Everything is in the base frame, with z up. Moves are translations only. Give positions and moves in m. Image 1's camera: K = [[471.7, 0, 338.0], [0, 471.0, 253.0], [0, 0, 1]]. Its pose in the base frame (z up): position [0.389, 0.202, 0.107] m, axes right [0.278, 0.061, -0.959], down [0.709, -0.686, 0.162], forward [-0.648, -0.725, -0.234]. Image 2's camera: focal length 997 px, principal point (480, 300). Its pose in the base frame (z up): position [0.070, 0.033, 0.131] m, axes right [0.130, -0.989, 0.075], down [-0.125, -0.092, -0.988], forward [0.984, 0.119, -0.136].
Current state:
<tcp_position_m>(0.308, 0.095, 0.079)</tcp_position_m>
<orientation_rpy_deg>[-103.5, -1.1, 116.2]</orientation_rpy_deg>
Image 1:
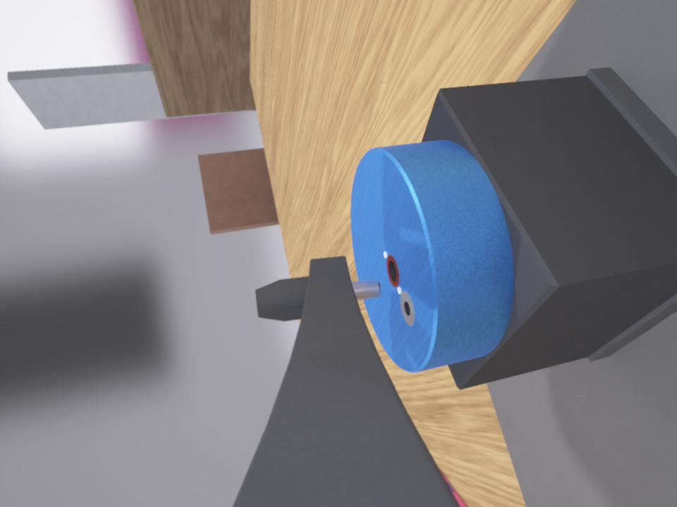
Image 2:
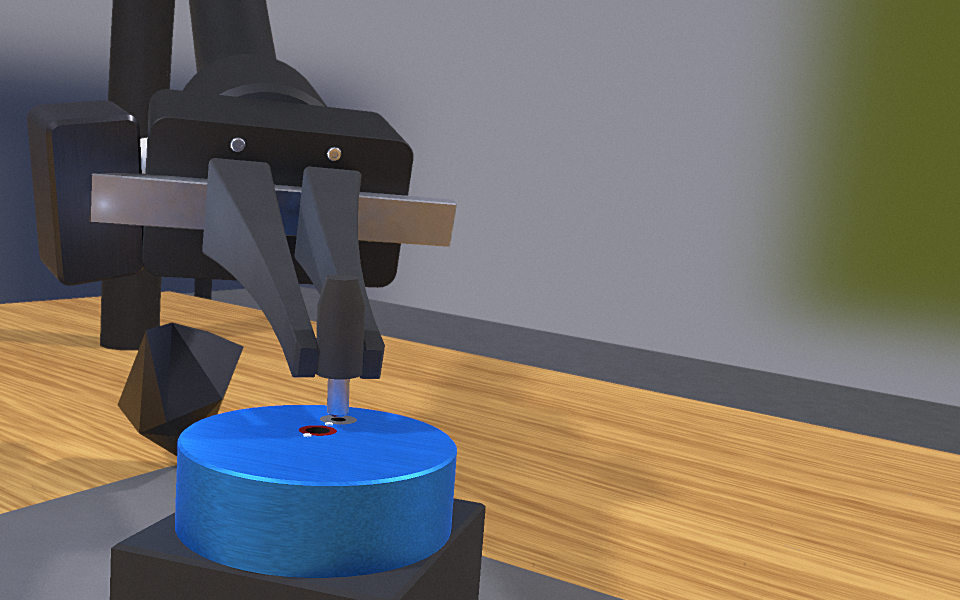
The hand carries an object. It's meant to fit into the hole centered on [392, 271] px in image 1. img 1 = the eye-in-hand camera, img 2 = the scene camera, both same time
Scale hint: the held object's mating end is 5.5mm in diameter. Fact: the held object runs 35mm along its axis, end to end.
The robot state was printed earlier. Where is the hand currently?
(0.308, 0.095, 0.079)
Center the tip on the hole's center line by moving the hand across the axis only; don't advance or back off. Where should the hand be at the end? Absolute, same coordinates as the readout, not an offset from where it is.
(0.306, 0.099, 0.079)
